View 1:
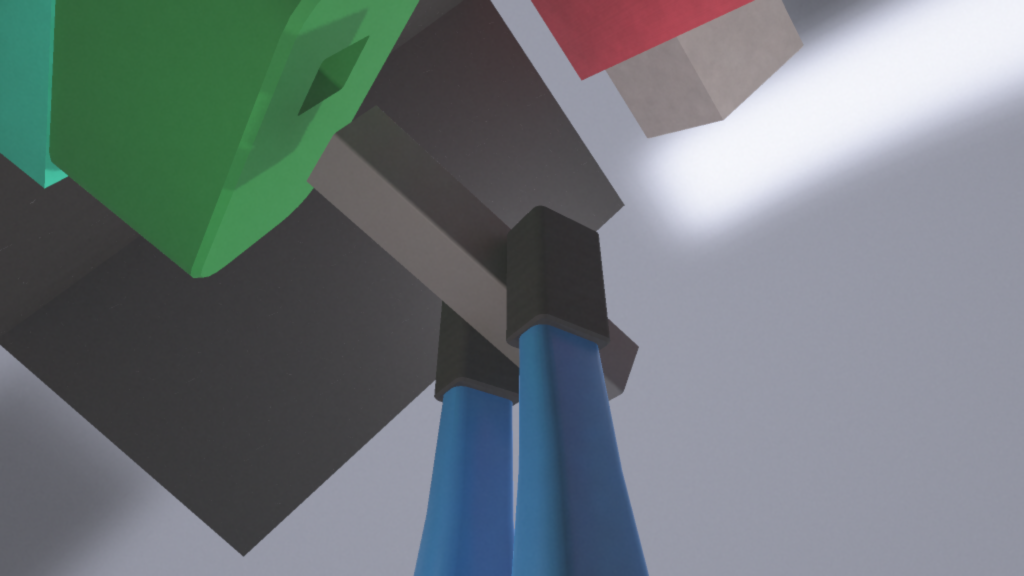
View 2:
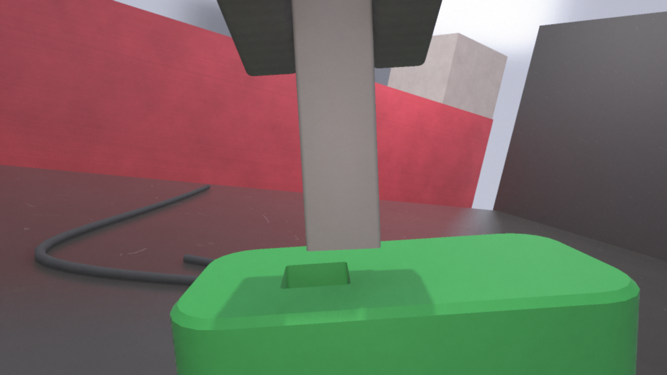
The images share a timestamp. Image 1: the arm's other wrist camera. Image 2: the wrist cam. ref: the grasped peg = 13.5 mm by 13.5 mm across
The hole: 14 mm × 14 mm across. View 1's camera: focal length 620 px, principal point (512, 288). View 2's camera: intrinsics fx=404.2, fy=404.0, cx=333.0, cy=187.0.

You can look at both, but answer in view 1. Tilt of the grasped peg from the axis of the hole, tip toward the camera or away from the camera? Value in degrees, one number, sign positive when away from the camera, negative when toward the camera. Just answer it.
0
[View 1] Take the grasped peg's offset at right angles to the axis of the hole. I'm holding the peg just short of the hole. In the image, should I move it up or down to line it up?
up
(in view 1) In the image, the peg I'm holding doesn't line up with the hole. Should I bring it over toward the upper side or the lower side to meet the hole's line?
upper
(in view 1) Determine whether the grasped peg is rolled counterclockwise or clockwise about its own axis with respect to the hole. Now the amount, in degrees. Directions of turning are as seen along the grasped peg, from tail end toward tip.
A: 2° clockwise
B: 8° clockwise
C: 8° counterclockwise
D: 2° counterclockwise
A
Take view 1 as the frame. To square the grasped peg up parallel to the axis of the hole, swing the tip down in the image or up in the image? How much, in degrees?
0°
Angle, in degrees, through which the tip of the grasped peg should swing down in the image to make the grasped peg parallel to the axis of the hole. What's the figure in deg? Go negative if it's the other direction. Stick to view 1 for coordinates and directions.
0
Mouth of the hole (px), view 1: (333, 75)
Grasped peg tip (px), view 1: (341, 143)
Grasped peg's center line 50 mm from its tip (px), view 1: (544, 324)
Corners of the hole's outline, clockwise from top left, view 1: (322, 60), (370, 34), (342, 88), (296, 117)
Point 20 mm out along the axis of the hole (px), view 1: (419, 153)
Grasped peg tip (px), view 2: (343, 239)
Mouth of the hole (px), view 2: (315, 274)
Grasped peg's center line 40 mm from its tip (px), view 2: (332, 28)
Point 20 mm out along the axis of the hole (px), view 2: (309, 181)
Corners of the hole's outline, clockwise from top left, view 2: (286, 265), (346, 261), (351, 284), (279, 289)
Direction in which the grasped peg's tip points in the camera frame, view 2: [0.05, 0.99, 0.14]
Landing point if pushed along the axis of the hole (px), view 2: (345, 281)
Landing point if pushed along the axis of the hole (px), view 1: (304, 109)
